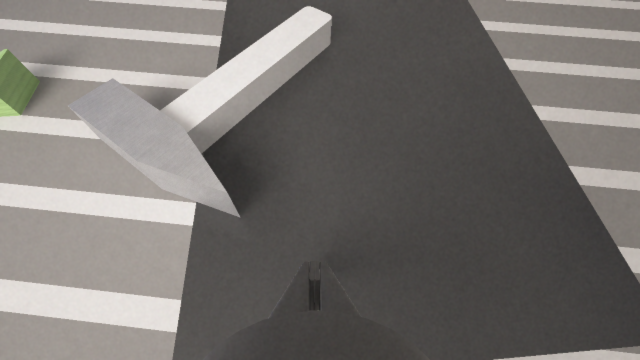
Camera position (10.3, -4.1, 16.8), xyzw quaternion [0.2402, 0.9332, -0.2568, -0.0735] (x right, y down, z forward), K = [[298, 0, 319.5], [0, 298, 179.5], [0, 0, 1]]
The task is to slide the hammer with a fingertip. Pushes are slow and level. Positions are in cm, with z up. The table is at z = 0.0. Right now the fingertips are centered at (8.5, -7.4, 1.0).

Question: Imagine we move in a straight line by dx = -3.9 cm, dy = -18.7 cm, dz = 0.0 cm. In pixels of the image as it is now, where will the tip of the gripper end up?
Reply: (248, 50)

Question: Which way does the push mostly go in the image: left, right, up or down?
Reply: up

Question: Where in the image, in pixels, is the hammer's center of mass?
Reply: (161, 136)

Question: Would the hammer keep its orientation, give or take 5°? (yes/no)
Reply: no
